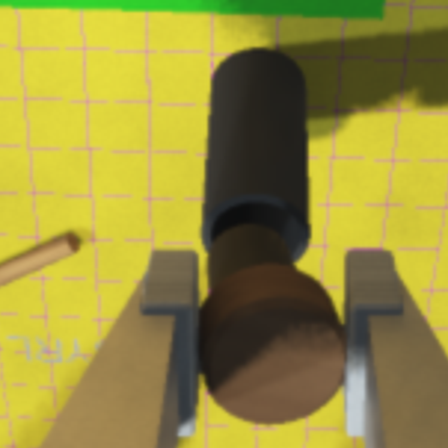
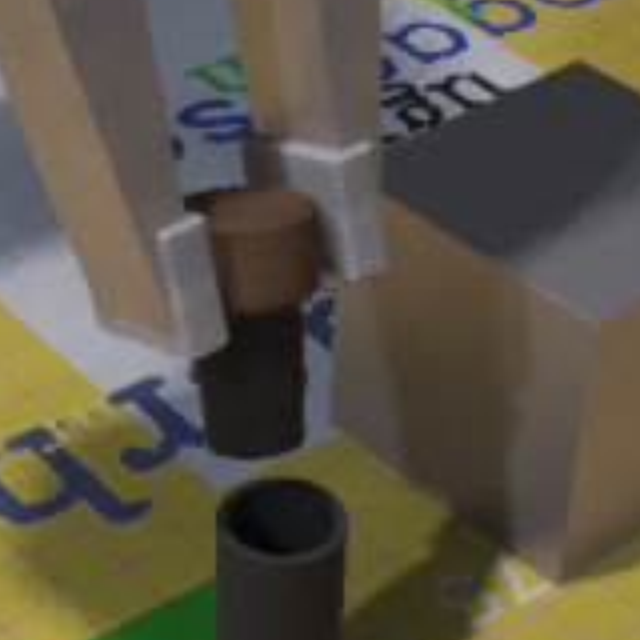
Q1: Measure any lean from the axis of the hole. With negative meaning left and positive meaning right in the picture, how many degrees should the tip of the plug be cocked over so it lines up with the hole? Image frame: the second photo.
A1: -4.8°

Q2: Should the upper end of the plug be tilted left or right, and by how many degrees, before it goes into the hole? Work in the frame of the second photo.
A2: Right, 4.8 degrees

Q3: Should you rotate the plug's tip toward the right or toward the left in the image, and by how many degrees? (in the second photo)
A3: Toward the left, 4.8°

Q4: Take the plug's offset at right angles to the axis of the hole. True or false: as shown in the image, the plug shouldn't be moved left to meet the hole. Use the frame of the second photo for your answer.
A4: True

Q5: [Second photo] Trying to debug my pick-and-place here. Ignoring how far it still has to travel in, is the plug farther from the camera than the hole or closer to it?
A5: Farther

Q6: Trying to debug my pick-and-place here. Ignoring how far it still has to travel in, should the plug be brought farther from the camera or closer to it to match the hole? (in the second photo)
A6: Closer

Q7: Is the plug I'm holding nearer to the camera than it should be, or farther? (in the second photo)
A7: It's farther than it should be.

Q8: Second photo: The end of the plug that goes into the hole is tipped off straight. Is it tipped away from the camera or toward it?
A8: toward
